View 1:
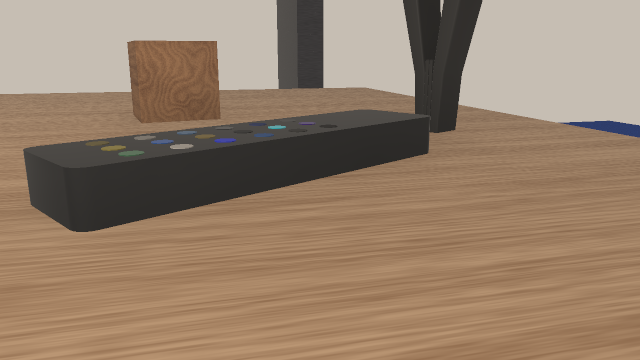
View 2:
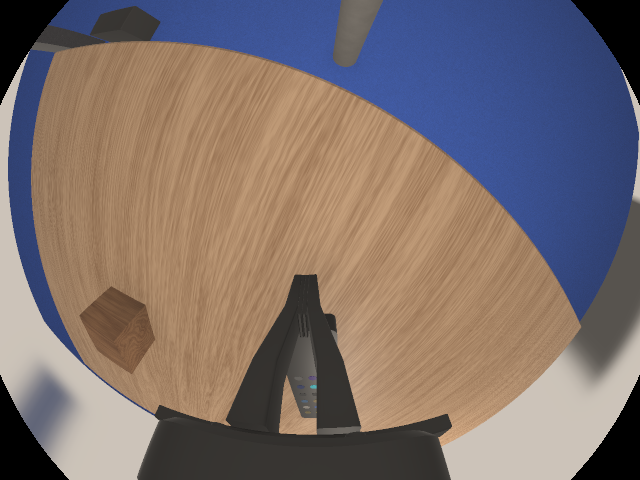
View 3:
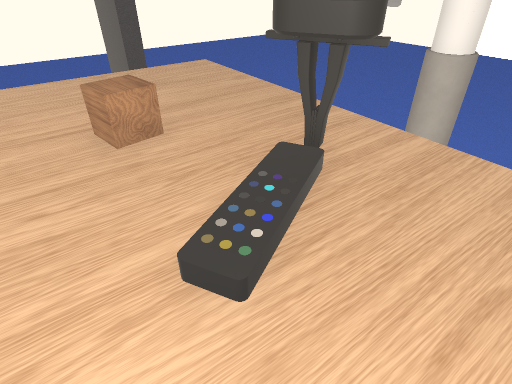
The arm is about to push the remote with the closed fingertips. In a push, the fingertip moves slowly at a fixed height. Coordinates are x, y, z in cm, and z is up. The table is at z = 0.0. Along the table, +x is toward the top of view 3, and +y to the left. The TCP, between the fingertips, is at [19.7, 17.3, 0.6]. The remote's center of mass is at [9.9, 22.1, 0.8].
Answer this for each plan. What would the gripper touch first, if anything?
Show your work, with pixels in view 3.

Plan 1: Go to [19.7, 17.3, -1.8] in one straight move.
Path of the gripper's tip: [313, 144] to [311, 165]
Height above the table: 0.6 cm to -1.8 cm
After 0.6 cm, a finger hits the table at [317, 146].
Answer: The table
